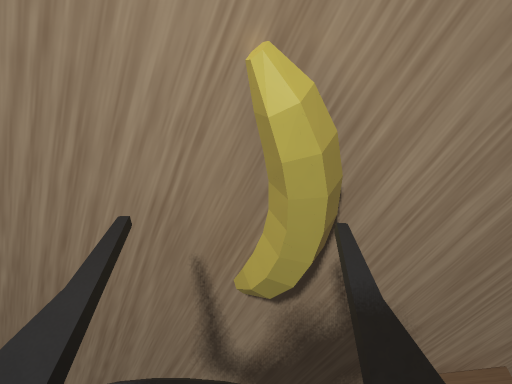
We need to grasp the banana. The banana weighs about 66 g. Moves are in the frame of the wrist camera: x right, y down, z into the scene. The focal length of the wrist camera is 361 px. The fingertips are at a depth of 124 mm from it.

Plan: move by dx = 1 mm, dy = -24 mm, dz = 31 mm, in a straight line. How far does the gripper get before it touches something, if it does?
About 22 mm

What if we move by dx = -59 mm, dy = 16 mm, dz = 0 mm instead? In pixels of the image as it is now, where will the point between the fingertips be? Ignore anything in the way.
[60, 269]

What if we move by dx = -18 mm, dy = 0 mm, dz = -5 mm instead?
[177, 224]
